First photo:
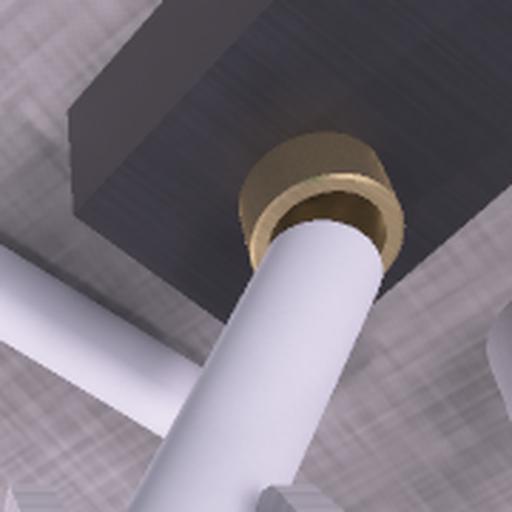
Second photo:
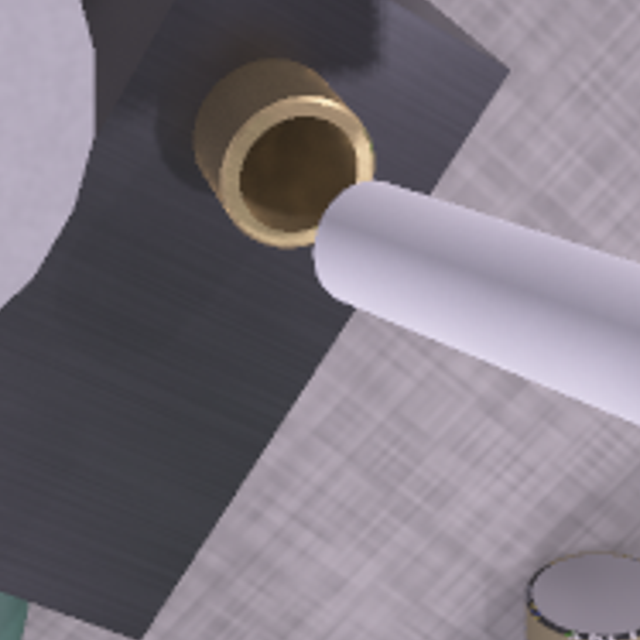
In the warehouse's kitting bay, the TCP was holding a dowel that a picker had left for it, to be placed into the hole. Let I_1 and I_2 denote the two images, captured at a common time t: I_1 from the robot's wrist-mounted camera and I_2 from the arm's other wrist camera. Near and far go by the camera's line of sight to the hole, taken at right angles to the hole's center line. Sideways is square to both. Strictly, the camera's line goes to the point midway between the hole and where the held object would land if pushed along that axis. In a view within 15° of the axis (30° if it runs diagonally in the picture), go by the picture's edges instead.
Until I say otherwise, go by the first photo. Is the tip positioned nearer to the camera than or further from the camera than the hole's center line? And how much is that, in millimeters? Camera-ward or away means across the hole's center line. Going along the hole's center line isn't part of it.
3 mm nearer
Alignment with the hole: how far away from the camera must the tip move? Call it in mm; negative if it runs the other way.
3
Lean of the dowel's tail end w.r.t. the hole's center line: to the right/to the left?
left
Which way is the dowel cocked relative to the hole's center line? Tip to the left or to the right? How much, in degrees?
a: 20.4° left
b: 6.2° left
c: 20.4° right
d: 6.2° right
c
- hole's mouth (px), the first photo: (326, 242)
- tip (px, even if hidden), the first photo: (325, 262)
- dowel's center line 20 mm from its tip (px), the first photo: (273, 367)
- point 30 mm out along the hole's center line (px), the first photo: (375, 382)
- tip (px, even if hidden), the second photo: (353, 238)
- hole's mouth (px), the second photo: (299, 175)
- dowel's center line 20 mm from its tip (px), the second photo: (499, 292)
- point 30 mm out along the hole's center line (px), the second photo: (399, 308)
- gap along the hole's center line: 10 mm
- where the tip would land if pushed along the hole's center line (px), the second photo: (321, 196)
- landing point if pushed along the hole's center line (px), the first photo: (310, 219)
